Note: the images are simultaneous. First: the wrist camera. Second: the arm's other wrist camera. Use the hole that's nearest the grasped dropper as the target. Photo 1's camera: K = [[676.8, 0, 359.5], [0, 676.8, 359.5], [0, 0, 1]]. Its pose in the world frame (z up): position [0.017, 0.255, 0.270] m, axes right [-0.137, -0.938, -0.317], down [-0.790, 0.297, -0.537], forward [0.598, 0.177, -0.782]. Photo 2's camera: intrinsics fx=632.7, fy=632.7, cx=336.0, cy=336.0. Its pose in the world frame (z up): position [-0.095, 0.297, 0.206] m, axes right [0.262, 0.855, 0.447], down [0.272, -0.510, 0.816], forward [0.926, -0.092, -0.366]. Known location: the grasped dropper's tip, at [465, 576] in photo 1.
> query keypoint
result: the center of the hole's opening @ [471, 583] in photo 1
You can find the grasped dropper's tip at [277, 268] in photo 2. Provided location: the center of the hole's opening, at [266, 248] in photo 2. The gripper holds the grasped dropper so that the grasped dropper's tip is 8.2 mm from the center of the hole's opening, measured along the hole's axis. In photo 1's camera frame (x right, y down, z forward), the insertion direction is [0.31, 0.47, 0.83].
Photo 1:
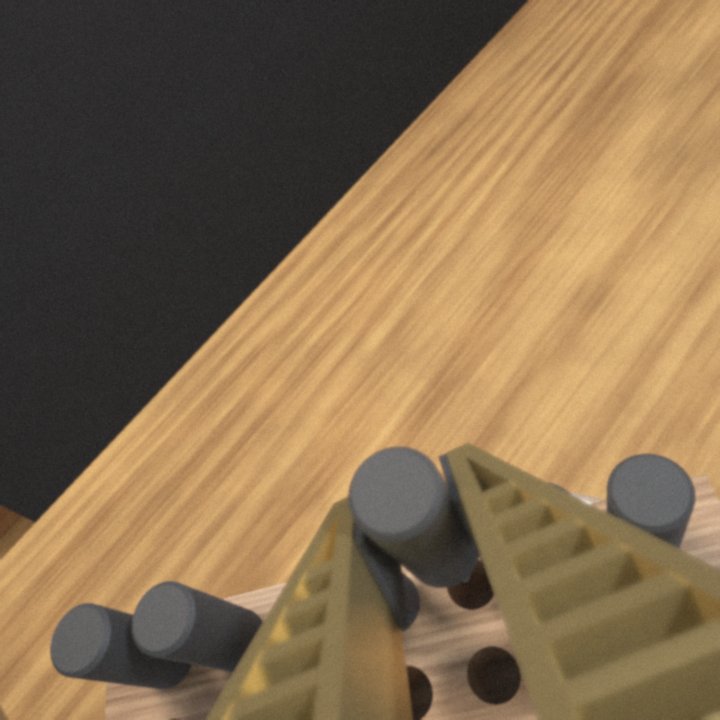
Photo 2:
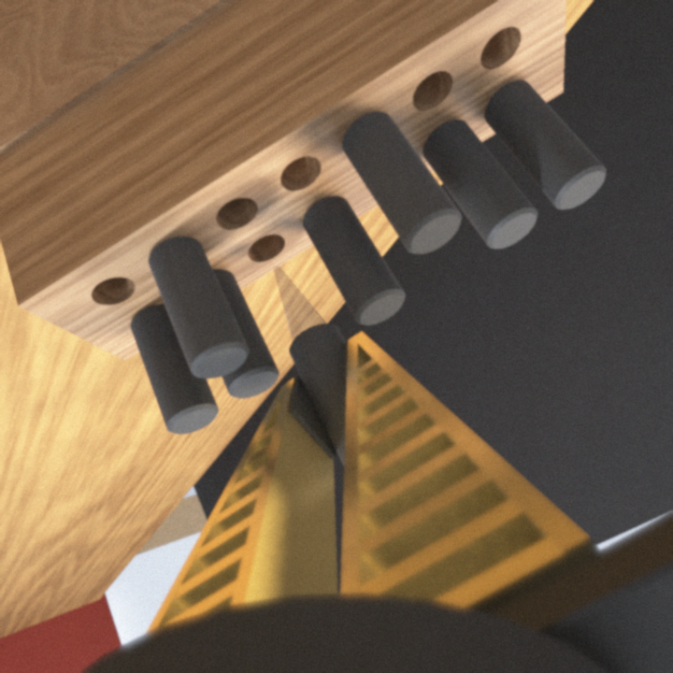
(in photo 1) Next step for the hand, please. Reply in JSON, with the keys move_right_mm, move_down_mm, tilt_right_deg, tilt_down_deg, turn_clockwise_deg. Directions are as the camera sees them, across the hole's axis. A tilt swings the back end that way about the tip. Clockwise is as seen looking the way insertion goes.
{"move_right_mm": 0.0, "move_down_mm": -0.1, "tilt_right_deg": 0, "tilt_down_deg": 0, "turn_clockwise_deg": 0}
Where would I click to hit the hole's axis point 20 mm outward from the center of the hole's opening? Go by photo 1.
[455, 565]
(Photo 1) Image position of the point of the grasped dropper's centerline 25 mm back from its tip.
[443, 550]
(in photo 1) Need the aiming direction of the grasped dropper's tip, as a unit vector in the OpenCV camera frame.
[0.30, 0.48, 0.83]
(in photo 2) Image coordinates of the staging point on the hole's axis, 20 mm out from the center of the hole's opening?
[293, 299]
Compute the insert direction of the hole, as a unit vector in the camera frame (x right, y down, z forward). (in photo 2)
[-0.42, -0.79, 0.44]
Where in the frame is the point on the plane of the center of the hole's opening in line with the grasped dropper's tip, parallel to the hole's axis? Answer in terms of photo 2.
[266, 248]
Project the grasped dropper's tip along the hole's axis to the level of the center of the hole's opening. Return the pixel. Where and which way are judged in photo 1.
[471, 583]
